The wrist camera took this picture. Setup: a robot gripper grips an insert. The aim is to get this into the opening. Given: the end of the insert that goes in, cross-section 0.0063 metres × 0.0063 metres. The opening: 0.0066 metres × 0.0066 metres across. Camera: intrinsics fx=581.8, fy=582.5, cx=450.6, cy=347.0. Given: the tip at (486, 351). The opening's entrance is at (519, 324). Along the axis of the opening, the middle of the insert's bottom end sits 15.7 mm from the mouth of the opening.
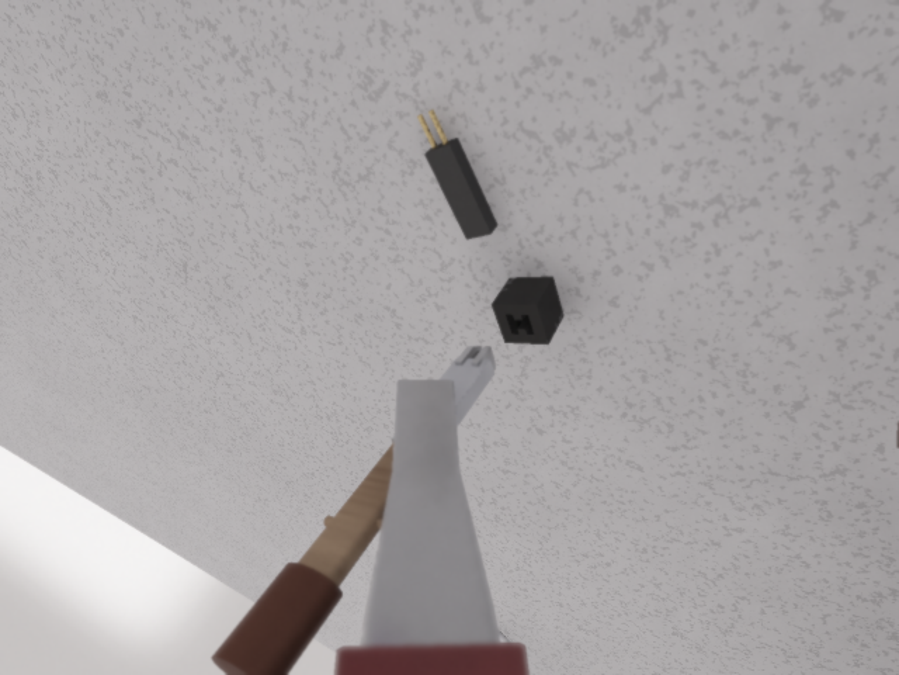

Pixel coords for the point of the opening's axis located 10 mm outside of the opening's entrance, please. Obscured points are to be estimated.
(505, 349)
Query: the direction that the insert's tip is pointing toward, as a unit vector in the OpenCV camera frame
[0.47, -0.56, 0.68]
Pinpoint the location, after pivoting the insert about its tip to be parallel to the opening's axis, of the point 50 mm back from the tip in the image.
(379, 520)
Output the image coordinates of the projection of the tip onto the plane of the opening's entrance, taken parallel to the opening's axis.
(510, 313)
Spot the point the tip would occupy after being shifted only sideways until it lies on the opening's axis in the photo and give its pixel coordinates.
(496, 363)
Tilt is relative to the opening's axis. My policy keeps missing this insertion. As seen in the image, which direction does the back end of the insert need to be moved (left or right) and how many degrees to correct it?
Right, 3 degrees
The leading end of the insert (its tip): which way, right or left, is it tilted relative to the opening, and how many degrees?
Right, 3°
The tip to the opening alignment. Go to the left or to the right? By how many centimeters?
right, 0.37 cm
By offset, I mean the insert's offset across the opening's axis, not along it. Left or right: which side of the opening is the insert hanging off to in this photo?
left
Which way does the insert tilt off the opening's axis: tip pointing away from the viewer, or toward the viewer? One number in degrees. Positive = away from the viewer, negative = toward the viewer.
4
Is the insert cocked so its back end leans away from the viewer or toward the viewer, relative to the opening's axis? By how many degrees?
toward, 4°
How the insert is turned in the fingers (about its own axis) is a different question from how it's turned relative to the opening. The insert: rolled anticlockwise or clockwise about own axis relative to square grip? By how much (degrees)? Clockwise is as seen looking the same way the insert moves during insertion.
anticlockwise, 22°
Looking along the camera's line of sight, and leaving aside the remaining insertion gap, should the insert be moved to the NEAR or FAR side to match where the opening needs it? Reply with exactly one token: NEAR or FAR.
FAR
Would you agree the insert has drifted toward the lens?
Yes
